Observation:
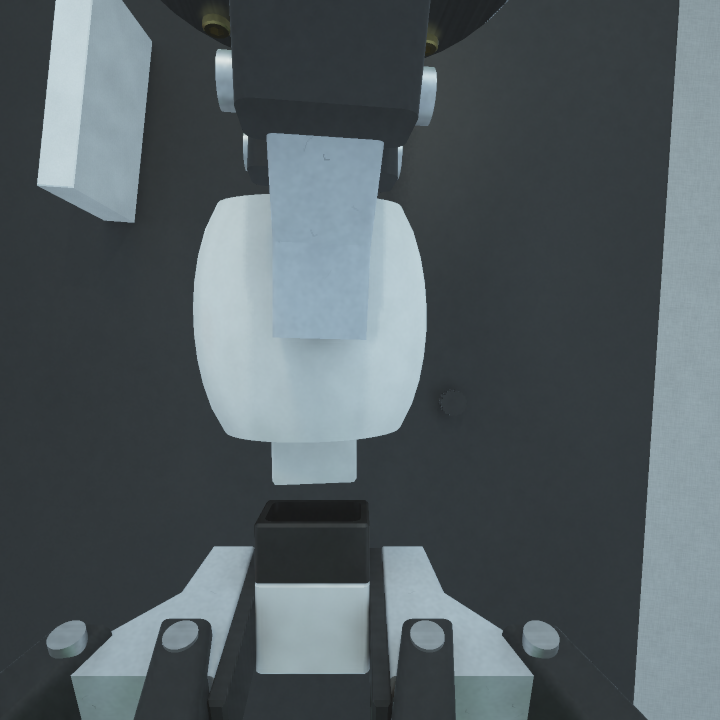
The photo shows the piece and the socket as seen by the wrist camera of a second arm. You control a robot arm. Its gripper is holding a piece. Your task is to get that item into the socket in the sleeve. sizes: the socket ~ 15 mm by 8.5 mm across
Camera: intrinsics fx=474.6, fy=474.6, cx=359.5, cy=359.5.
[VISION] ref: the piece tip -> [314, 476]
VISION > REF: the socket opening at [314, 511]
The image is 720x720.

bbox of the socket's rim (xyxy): [263, 501, 360, 521]
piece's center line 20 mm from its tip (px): [313, 354]
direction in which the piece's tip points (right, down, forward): [0.00, 0.99, 0.11]
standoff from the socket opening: 6 mm
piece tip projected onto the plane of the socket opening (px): [315, 510]
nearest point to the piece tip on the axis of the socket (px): [314, 476]
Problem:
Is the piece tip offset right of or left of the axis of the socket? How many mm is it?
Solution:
0 mm
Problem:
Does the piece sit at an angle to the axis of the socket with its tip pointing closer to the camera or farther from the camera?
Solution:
farther
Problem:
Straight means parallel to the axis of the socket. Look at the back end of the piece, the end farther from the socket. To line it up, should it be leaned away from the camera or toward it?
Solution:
Away
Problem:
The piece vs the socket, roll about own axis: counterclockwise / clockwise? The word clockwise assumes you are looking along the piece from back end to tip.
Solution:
counterclockwise
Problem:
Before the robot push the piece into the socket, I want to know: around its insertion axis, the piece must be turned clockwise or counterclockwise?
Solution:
Clockwise
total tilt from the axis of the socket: 3 deg
